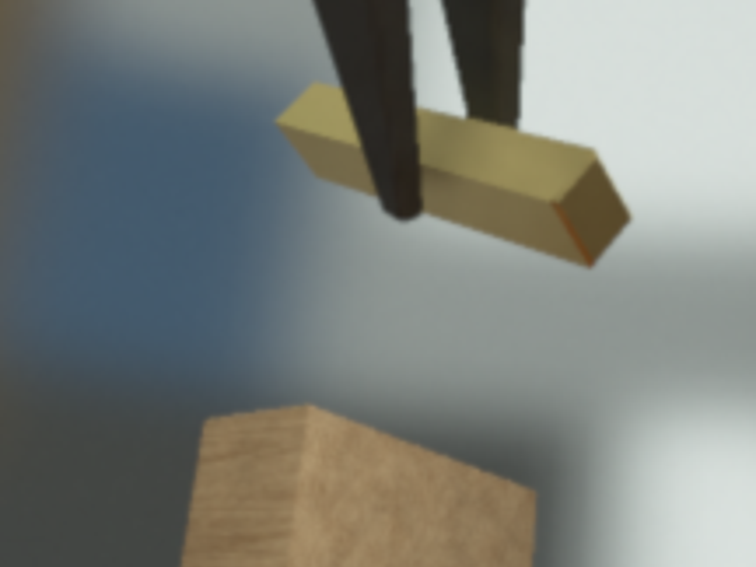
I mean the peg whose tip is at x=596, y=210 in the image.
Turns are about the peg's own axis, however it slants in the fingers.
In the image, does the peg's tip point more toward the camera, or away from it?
Toward
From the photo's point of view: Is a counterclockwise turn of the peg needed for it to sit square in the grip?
No
